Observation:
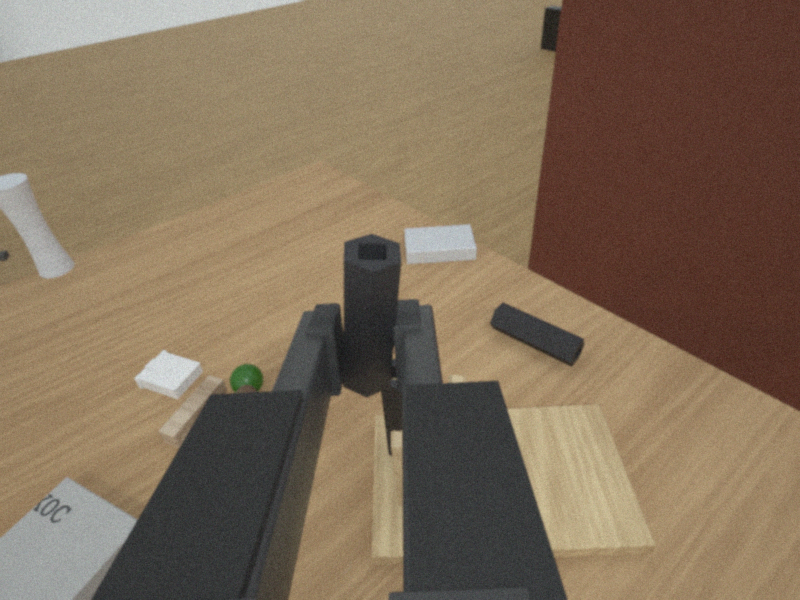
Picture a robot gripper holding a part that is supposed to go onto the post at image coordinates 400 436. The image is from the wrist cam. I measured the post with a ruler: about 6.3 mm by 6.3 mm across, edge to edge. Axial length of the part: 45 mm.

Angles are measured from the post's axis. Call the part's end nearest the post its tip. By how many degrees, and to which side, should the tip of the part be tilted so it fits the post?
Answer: 7.2° to the right

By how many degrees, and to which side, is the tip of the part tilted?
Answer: 7.2° to the left

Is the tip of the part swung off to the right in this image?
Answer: No.

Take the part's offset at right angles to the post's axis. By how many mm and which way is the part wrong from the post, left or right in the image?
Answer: 8 mm left

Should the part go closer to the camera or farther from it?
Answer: Closer

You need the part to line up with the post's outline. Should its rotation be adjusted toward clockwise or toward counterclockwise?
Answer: It should be adjusted toward clockwise.
